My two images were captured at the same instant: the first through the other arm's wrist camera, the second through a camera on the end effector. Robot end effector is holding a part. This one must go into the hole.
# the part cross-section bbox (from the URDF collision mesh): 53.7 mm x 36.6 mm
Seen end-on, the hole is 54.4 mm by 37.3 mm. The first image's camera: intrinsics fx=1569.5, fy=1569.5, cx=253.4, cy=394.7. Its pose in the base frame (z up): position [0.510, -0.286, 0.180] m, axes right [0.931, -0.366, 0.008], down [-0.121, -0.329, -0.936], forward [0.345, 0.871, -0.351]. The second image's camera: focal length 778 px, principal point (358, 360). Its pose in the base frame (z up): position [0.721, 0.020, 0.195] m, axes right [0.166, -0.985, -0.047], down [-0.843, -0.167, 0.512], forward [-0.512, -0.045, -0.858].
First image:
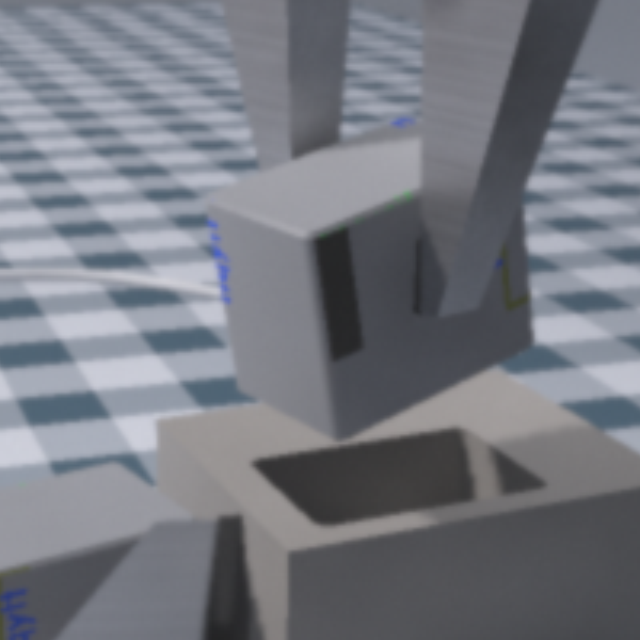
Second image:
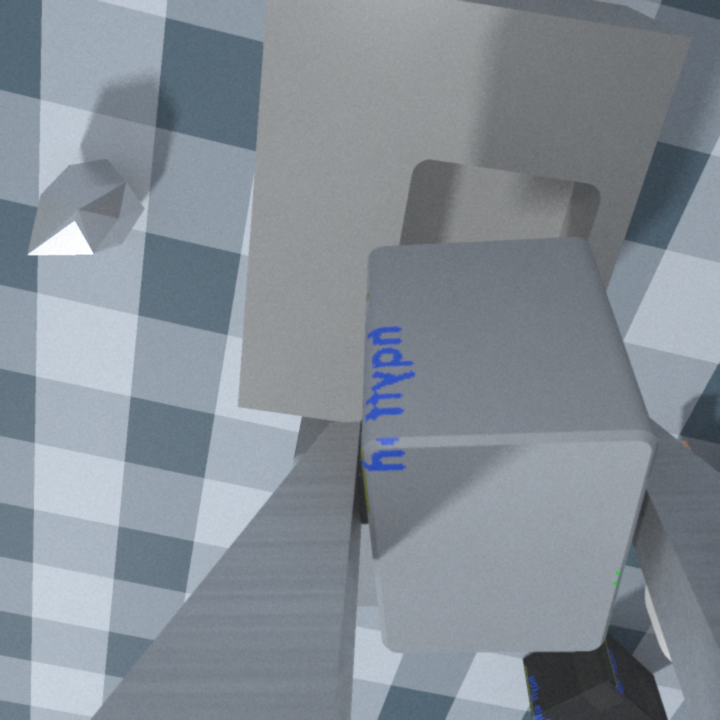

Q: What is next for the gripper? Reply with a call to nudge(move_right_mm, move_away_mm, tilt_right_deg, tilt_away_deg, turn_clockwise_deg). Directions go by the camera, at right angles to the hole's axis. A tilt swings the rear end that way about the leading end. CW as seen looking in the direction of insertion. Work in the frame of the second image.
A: nudge(3.2, -1.0, 1, -11, 12)
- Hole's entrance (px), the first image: (396, 473)
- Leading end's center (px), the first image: (386, 368)
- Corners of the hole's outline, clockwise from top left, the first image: (245, 460), (463, 425), (553, 486), (318, 528)
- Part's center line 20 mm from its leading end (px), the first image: (375, 281)
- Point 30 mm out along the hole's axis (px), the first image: (402, 340)
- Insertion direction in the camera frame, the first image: [-0.01, 0.94, 0.35]
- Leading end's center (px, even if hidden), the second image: (474, 360)
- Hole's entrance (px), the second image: (479, 297)
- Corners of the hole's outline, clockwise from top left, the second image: (414, 156), (605, 186), (533, 414), (373, 391)
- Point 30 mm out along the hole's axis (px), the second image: (494, 371)
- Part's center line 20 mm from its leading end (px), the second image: (484, 440)
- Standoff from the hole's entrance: 23.2 mm
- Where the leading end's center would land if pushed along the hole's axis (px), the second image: (465, 304)
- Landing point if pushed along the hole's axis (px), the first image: (382, 470)
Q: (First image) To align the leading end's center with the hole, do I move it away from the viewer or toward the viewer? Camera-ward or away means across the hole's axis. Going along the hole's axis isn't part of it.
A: Toward
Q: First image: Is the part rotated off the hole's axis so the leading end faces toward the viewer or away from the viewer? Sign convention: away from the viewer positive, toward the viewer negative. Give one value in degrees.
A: +8
